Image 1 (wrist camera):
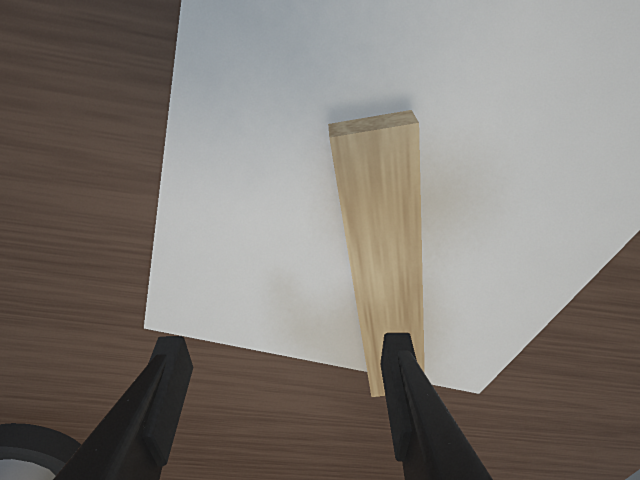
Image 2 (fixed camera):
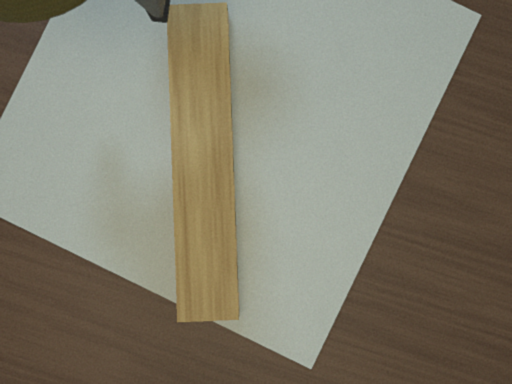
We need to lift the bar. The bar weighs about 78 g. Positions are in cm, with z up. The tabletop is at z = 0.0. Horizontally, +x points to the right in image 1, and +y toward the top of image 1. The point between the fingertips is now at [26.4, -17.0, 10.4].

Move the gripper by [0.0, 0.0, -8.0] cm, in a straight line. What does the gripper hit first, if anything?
Nothing

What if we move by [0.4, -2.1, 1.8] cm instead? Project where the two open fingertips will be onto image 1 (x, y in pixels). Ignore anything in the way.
[202, 443] and [397, 440]

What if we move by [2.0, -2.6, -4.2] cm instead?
[269, 309] and [408, 307]

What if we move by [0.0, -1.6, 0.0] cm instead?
[198, 381] and [377, 378]

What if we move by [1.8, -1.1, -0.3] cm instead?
[253, 364] and [431, 361]

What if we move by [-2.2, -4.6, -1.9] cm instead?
[167, 385] and [311, 382]

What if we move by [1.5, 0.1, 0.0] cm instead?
[237, 349] and [430, 346]
